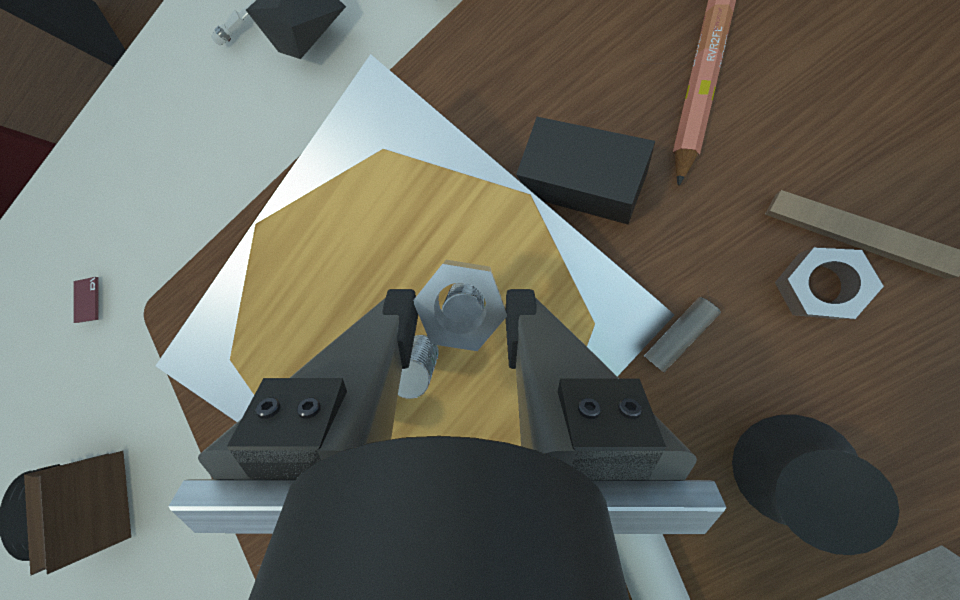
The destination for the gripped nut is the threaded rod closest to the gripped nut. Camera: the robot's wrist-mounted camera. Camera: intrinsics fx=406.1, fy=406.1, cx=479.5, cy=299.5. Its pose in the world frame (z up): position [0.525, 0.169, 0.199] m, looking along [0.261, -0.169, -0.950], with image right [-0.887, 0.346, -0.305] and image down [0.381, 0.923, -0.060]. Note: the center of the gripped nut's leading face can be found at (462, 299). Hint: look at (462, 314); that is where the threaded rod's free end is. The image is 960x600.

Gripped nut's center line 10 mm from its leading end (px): (460, 306)
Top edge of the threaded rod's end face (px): (462, 295)
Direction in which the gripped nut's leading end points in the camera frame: [0.01, -0.20, 0.98]

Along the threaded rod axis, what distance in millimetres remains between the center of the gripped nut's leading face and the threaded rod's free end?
Can't tell exactly when looking along the axis: probably 0 to 15 mm. A look from the side would help.
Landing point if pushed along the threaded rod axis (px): (462, 297)
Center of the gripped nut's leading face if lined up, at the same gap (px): (461, 318)

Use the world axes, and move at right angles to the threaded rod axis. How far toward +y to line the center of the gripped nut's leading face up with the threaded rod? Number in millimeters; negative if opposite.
+6

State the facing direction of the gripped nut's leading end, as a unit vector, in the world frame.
[0.18, -0.35, -0.92]

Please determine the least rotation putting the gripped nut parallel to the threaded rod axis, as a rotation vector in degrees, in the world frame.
[0, 0, 0]

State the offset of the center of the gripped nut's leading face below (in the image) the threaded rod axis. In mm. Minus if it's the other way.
-6

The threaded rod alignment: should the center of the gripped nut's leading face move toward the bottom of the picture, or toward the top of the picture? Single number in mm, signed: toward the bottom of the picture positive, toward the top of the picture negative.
+6

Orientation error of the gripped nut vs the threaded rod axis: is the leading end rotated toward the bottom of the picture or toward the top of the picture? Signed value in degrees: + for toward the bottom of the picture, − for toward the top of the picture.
0

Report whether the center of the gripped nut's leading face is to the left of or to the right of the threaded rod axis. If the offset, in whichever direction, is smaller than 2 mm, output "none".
none
